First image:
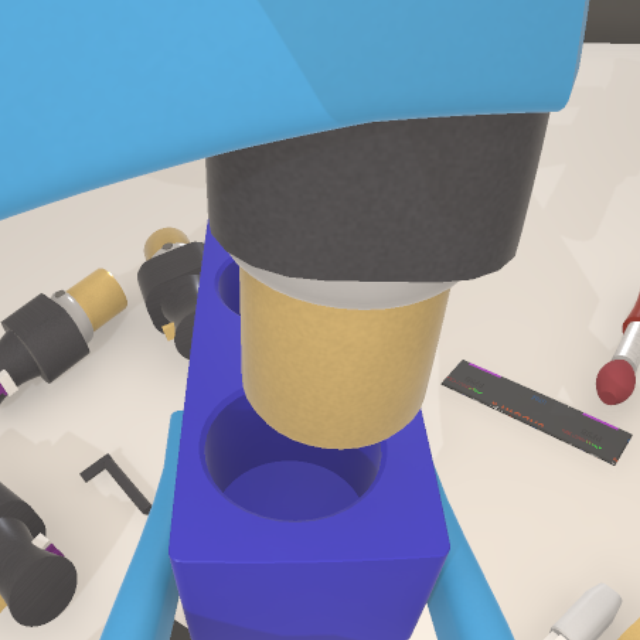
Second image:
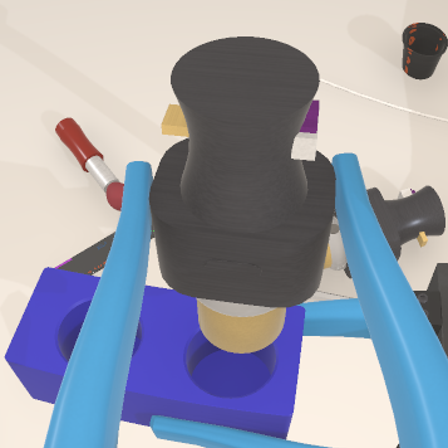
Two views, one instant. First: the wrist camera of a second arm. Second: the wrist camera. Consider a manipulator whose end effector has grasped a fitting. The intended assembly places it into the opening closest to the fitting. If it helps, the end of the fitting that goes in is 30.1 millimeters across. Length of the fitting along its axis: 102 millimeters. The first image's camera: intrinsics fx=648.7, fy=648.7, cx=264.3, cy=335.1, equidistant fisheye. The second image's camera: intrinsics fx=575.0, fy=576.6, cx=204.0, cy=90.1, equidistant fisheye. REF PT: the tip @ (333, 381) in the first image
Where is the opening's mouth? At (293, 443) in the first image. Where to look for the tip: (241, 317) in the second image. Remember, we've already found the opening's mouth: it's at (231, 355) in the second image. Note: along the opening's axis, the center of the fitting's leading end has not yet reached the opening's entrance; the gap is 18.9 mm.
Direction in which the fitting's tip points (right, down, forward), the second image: [0.04, 0.81, 0.59]
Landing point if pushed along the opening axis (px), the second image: (240, 342)
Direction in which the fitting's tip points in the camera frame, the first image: [-0.01, 0.76, 0.65]
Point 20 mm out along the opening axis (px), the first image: (296, 365)
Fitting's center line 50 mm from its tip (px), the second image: (243, 227)
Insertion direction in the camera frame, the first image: [0.01, 0.76, 0.65]
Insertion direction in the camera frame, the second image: [0.04, 0.80, 0.60]
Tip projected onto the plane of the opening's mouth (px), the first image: (326, 453)
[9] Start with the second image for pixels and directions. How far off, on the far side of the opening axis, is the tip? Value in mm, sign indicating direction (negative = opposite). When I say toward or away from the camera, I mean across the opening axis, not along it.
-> +5.6
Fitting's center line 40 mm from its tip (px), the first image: (356, 156)
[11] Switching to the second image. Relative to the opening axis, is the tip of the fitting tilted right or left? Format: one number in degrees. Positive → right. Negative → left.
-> 0
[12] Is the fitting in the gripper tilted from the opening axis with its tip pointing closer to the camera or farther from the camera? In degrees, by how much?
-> Closer, 1°
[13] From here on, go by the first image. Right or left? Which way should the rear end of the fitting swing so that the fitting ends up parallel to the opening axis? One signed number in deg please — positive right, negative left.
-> -1
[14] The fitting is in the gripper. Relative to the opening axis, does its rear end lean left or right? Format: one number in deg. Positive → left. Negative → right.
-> -1
